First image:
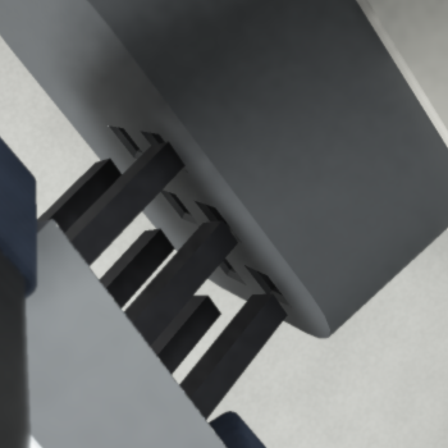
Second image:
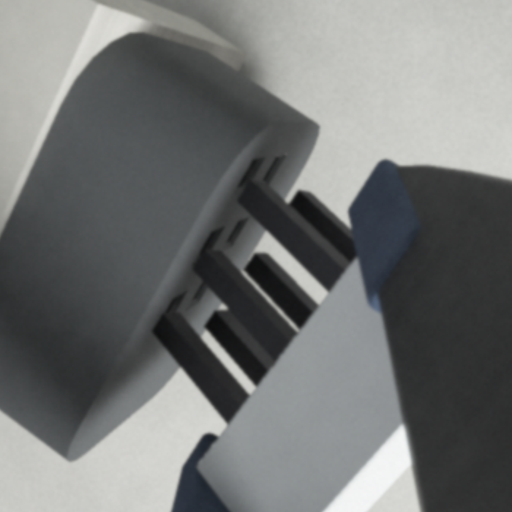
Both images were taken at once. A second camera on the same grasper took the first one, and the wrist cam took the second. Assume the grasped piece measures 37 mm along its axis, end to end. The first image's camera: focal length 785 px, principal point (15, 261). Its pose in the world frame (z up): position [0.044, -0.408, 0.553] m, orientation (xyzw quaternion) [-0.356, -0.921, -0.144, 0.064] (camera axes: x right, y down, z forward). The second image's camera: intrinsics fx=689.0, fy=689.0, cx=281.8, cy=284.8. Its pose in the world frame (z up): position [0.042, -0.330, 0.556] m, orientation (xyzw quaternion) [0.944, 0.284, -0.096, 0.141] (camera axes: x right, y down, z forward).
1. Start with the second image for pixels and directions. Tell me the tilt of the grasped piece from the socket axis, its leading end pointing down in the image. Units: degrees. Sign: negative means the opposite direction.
-10.6

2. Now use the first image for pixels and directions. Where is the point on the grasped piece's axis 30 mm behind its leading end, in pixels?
(40, 402)

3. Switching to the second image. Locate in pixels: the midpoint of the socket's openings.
(222, 239)

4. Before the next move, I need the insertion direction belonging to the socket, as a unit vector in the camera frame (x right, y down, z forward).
[-0.82, -0.56, 0.10]

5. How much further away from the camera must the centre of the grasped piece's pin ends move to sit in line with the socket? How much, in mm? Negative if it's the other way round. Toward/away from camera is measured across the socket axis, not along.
3.9

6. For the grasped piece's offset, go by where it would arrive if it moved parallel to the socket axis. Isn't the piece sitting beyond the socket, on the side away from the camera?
No

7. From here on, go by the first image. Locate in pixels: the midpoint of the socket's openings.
(197, 213)

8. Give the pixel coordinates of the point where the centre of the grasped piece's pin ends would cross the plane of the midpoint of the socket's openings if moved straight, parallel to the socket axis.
(209, 216)

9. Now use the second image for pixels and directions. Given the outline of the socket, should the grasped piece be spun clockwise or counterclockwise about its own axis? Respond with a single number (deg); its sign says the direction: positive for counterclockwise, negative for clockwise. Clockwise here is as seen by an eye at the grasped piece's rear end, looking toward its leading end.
-1.6

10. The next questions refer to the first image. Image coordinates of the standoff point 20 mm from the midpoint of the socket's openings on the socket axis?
(88, 312)

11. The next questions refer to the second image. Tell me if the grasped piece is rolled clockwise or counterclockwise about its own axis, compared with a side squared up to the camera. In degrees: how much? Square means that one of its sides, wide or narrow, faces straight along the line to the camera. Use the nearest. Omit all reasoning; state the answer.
Counterclockwise, 25.2°

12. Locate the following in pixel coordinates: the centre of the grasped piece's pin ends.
(232, 260)

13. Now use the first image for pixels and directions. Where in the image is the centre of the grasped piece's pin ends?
(188, 236)

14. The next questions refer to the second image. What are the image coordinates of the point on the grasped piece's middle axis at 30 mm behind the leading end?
(370, 406)

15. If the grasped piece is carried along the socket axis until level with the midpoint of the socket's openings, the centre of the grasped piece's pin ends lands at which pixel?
(211, 246)

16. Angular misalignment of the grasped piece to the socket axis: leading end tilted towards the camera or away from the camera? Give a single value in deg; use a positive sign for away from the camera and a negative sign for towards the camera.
18.6

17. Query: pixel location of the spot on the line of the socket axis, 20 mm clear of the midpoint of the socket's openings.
(329, 312)

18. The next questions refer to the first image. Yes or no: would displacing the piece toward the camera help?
No

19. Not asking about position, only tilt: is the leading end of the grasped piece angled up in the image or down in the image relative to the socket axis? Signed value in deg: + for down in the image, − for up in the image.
-4.8

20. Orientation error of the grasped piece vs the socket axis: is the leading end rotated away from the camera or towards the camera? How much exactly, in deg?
Away, 20.8°

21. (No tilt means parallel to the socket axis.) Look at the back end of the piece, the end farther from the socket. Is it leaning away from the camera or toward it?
Toward it
